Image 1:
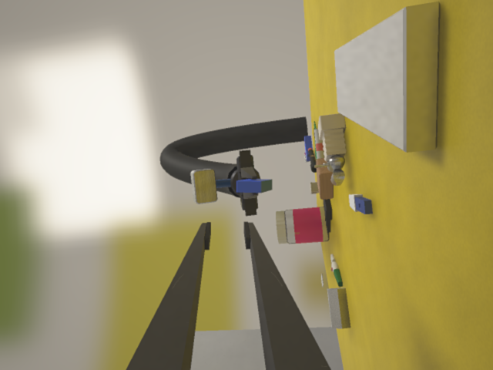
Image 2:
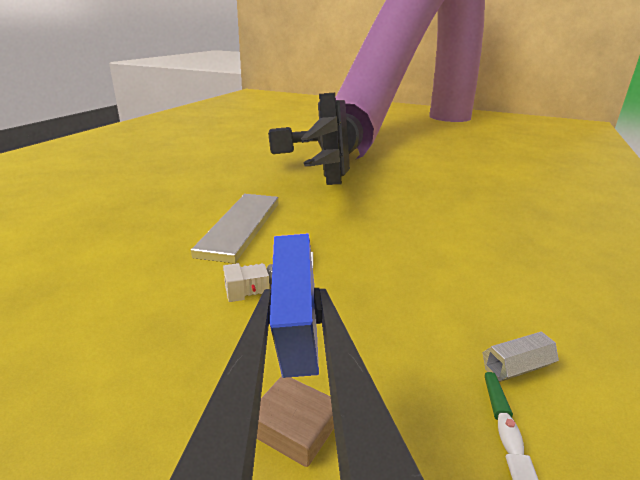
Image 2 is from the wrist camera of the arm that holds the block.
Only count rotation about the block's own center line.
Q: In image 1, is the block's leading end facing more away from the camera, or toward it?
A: toward
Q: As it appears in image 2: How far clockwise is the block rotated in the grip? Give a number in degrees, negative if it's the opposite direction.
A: -6
